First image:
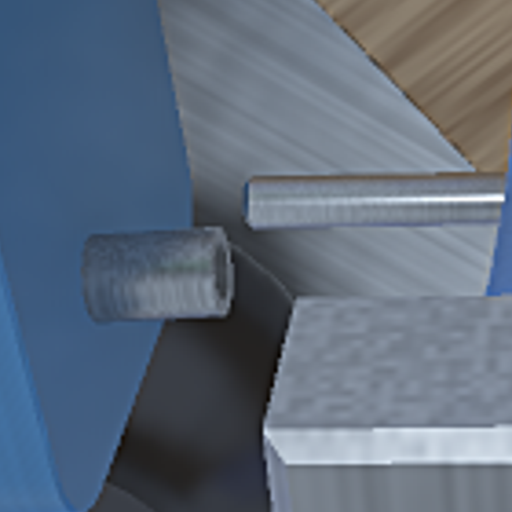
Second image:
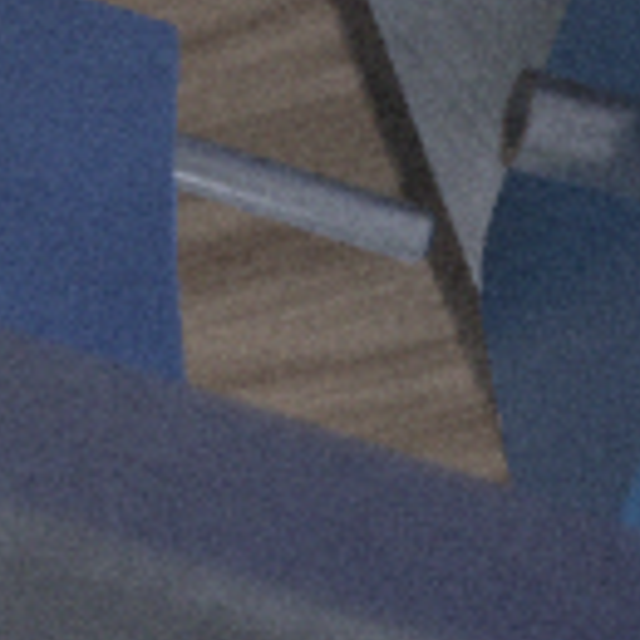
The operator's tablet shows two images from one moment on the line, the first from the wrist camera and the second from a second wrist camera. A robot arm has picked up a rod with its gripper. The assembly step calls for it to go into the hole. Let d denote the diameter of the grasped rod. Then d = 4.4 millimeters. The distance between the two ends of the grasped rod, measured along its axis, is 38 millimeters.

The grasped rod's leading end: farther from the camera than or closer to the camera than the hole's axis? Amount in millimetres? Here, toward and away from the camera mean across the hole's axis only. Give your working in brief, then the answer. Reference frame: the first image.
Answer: The first image: tip at (246, 202), hole at (221, 271)
The second image: tip at (428, 238), hole at (516, 117)
Let g be the gap along the axis, d the offset away from the first image's camera, and s the offset downward in the first image
s ≈ -5.8 mm
In the first image it looks 2.4 mm out along the axis: 0.97 g + 0.23 d = 2.4
In the second image it looks 10.8 mm across the axis (down is positive): -0.83 d - 0.55 s = 10.8
Solving: g = 4.6 mm, d = -9.2 mm
Final answer: 9.2 mm closer
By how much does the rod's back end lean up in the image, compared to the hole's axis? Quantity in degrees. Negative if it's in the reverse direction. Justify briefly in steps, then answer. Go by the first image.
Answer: Tip at (246, 202)
20 mm back along its center line: (485, 198)
If it were straight, that would be at (484, 188)
The difference has a component of 10.4 px down in the image
At about 11.97 px/mm, that's 10.4 / 11.97 = 0.9 mm
Its back end leans asin(0.9 / 20) = 3° that way, so its tip points up in the image
Final answer: -3
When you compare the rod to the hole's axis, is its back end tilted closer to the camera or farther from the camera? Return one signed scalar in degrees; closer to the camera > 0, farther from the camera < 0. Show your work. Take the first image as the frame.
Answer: If it were straight, the rod would be seen about 77° from end-on
It's seen about 79° from end-on
Its back end leans 79 - 77 = 2° farther from the camera, so its tip points closer to the camera
Final answer: -2
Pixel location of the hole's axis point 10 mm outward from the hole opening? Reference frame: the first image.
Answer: (333, 264)
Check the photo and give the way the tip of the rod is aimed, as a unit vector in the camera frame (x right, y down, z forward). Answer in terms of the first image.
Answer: [-1.00, 0.02, 0.02]
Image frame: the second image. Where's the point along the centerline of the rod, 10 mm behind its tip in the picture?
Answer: (304, 199)
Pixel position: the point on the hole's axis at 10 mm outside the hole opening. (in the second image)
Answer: (392, 84)
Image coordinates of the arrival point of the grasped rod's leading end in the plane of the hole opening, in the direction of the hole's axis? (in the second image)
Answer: (486, 253)
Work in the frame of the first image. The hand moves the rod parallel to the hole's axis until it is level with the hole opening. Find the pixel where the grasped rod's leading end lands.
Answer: (192, 205)
